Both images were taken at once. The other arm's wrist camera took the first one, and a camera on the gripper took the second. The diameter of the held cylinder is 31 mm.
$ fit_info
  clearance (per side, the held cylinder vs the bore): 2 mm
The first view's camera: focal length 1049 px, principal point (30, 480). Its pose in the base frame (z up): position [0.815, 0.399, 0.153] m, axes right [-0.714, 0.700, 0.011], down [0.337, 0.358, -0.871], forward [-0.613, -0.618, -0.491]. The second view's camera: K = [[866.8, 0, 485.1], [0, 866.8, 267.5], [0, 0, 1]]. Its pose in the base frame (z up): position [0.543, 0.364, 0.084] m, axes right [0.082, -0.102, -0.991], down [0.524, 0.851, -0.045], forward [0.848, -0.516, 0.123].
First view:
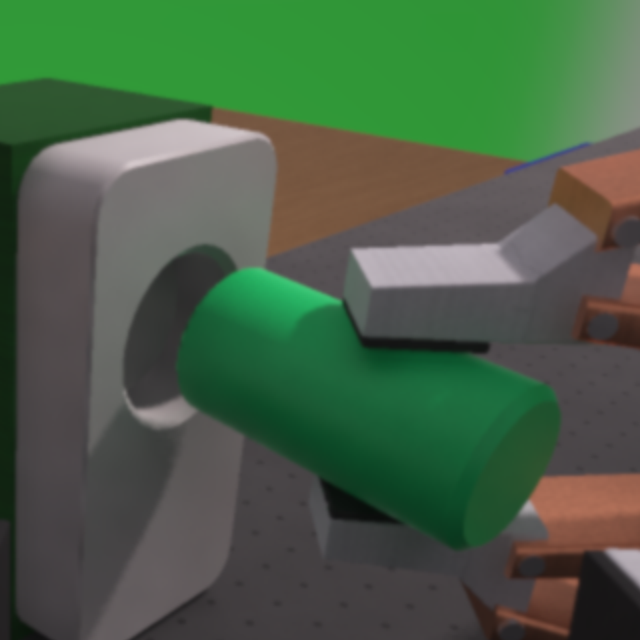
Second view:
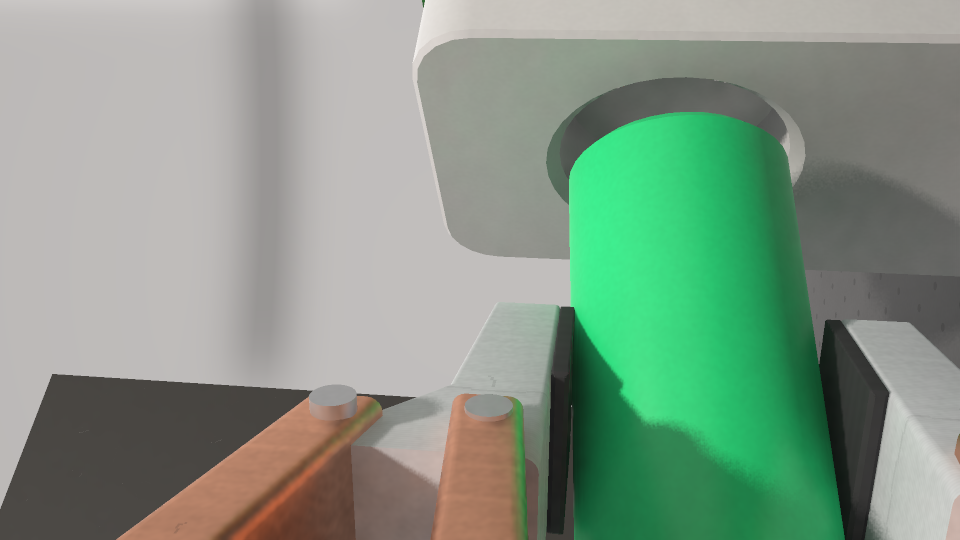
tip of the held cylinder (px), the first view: (223, 337)
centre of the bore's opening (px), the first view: (185, 339)
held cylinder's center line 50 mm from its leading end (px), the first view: (438, 439)
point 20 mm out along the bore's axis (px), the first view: (267, 368)
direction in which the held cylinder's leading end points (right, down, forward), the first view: [-0.63, -0.44, 0.64]
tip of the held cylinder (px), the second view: (675, 167)
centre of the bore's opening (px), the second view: (671, 166)
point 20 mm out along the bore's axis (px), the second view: (673, 277)
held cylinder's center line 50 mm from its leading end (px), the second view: (703, 518)
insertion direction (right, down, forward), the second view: [0.10, -0.85, 0.52]
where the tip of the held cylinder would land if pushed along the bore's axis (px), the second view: (674, 140)
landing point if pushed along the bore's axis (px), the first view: (204, 331)

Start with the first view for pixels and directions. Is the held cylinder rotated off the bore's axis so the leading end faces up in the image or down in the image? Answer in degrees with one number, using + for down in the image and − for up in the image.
-6

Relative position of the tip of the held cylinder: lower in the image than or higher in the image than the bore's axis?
higher

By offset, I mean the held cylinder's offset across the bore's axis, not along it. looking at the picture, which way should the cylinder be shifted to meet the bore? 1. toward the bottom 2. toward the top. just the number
1

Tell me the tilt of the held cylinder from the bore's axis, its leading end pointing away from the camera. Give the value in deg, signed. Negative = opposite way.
3

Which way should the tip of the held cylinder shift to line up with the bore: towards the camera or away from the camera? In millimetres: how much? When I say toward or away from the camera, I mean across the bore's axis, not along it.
towards, 5.5 mm

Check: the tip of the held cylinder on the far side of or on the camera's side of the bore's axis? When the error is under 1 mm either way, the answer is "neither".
far side
